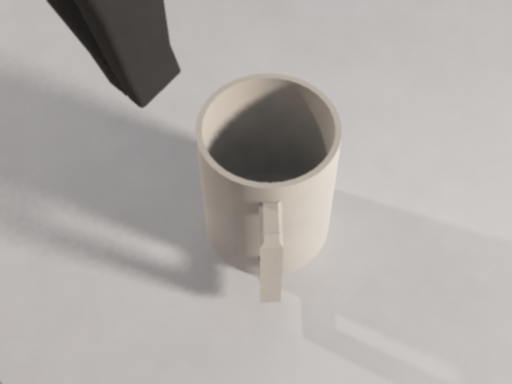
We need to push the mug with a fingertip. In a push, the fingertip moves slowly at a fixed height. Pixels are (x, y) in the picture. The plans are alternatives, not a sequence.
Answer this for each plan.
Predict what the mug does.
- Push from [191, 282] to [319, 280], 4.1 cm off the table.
It slides, and turns counterclockwise by about 35° (seen from above).
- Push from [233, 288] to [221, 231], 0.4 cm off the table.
It slides, and turns clockwise by about 25° (seen from above).
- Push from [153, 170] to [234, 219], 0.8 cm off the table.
It slides, and turns counterclockwise by about 20° (seen from above).
